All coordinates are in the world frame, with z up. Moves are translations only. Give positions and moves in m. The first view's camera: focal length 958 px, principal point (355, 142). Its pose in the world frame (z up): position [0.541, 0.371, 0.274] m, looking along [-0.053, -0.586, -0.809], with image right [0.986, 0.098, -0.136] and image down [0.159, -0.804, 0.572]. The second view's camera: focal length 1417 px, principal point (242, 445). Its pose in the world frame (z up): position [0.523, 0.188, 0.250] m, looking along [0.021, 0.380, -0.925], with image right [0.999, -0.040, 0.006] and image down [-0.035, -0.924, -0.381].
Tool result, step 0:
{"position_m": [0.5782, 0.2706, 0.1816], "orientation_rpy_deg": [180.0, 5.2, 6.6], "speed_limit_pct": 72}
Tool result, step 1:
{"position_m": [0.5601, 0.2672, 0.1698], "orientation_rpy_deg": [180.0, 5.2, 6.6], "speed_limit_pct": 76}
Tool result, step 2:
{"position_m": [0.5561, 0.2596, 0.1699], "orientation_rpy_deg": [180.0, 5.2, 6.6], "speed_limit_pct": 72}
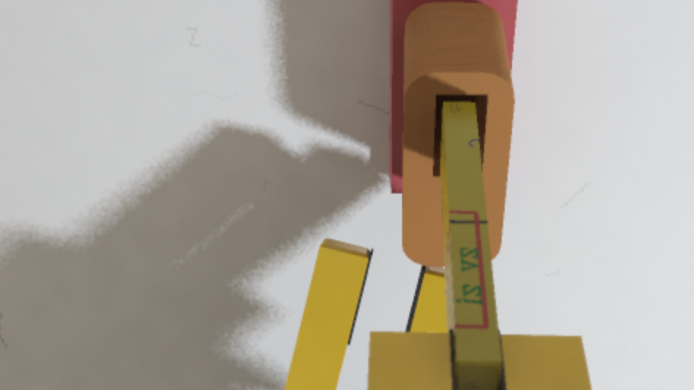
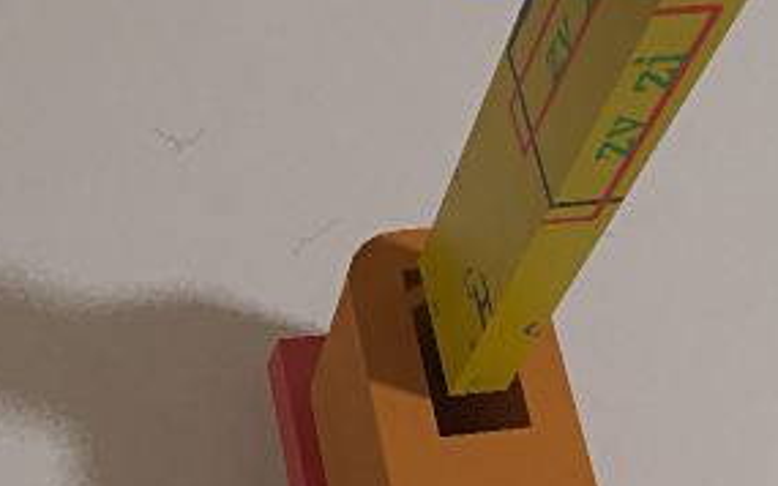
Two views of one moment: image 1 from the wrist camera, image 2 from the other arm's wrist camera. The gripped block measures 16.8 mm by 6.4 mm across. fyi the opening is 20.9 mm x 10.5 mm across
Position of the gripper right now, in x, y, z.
[0.5561, 0.2596, 0.1699]

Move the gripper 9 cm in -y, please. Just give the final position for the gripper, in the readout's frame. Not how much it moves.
[0.5561, 0.1696, 0.1699]
